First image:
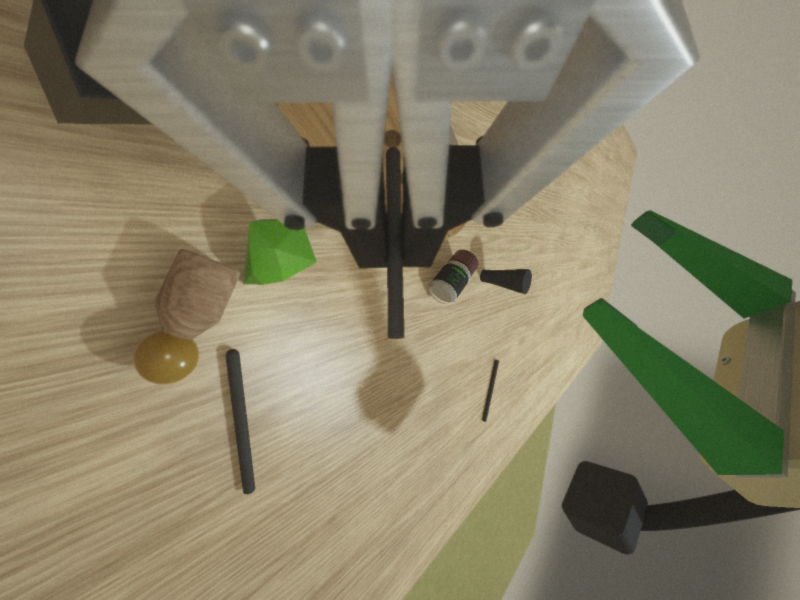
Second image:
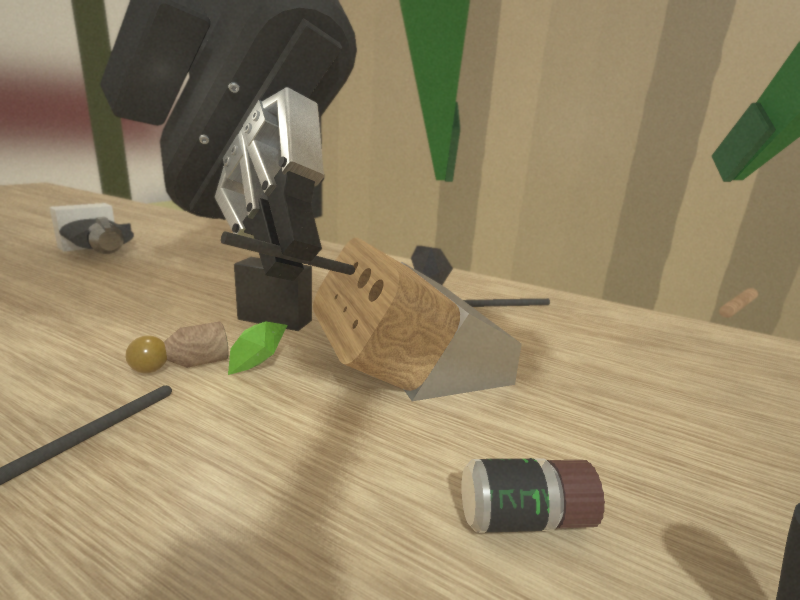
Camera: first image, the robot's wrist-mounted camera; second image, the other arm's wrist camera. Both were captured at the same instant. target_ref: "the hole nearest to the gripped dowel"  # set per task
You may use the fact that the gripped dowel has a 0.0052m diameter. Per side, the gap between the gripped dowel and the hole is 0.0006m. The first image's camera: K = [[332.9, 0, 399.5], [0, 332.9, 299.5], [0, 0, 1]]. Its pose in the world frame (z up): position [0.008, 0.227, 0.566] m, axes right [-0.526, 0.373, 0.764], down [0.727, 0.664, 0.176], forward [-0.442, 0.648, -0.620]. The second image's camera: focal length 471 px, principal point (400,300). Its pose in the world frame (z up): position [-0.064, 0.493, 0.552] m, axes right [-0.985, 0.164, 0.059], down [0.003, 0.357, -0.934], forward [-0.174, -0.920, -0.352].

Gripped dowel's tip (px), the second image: (353,270)
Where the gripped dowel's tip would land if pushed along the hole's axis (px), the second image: (354,271)
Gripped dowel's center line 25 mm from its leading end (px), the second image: (312,260)
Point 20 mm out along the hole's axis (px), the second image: (320,248)
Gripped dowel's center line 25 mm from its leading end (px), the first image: (394,211)
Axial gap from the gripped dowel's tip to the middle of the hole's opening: 0.3 mm
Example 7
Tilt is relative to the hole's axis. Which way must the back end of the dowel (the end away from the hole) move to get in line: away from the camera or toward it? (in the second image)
Away from the camera
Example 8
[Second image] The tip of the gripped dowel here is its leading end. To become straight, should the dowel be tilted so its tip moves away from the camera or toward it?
It should be tilted so its tip moves toward the camera.
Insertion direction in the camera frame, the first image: [-0.01, -0.82, 0.58]
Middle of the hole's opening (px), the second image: (354,267)
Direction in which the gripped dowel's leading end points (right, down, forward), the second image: [0.70, 0.15, 0.70]
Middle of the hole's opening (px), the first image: (392,139)
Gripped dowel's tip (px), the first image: (393,148)
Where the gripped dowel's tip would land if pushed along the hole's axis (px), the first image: (393,148)
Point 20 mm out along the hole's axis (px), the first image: (391,173)
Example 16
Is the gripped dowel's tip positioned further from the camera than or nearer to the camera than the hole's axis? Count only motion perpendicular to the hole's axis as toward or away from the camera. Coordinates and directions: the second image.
Nearer
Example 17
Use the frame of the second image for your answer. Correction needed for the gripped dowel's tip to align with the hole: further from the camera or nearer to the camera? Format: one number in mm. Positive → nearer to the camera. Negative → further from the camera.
-2.7
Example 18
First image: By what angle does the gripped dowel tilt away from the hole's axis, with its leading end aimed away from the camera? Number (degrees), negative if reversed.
-20
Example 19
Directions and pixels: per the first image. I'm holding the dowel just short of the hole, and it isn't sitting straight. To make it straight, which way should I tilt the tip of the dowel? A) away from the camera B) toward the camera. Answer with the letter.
A
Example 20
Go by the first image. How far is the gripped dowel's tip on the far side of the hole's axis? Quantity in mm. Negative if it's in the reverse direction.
3.1
